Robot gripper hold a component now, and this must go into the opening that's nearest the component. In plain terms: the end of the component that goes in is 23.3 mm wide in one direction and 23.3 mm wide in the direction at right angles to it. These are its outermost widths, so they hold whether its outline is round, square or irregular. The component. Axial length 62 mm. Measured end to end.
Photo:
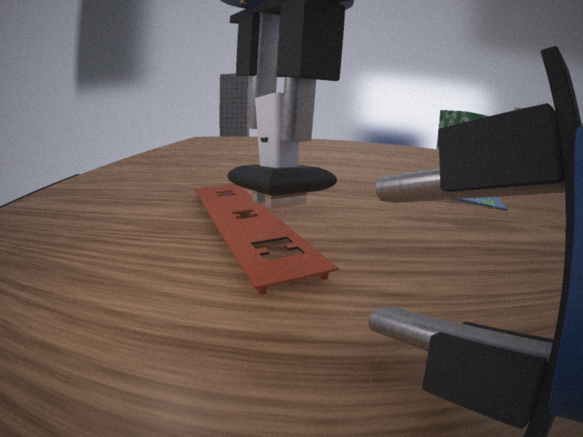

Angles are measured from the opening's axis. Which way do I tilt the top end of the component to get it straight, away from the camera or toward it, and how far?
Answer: Toward the camera, 6 degrees

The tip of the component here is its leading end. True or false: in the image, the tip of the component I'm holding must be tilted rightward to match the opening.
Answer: False

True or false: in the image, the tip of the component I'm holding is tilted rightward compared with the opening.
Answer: True
